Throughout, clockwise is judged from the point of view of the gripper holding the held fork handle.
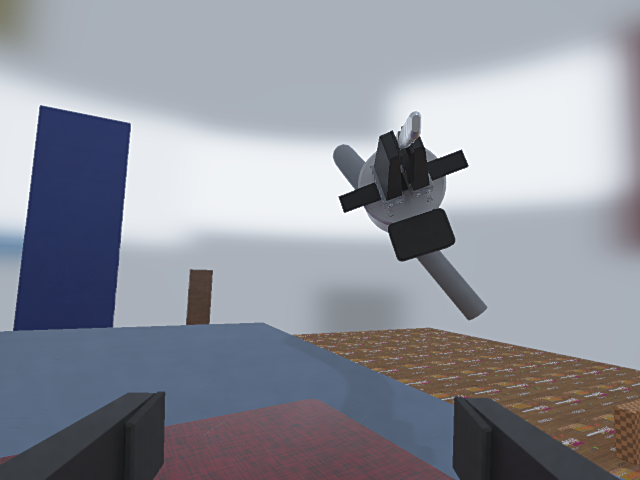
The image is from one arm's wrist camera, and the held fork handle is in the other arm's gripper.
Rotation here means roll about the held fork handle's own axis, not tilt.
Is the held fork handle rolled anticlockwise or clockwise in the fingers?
Anticlockwise
